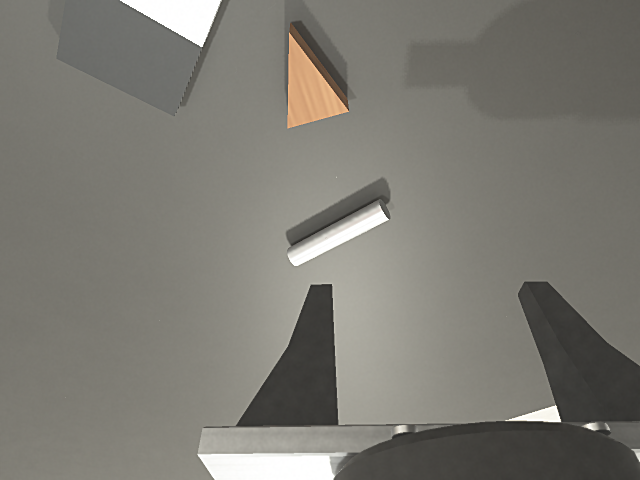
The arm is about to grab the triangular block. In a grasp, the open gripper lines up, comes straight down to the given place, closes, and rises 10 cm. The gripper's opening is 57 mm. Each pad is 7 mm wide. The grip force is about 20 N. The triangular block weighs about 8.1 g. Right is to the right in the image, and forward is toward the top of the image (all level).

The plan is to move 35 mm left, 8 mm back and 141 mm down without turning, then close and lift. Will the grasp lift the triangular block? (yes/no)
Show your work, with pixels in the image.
Open fingertips: [261, 99] and [363, 98]
Their height above the table: 9 mm
Way in: clear.
The fingers overlap it by 7 mm from their tips.
Width at the pads: 32 mm
Once gripped, the pads press on it about 20° from head-on.
Weight: about 8.1 g
Center of mass: [309, 87], 7 mm horizontally from the middle of where it's gripped
The pads can hold that.
Answer: yes

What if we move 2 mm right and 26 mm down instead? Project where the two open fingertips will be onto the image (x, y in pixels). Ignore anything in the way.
[335, 230] and [499, 228]

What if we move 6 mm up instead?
[332, 307] and [529, 304]

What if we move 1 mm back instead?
[331, 291] and [520, 288]

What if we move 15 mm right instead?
[381, 289] and [570, 287]

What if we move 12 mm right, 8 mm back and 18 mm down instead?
[365, 261] and [529, 259]

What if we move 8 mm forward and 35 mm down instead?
[329, 195] and [493, 193]

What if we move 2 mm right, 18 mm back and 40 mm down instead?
[332, 238] and [473, 236]

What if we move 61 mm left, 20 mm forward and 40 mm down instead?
[148, 161] and [318, 158]
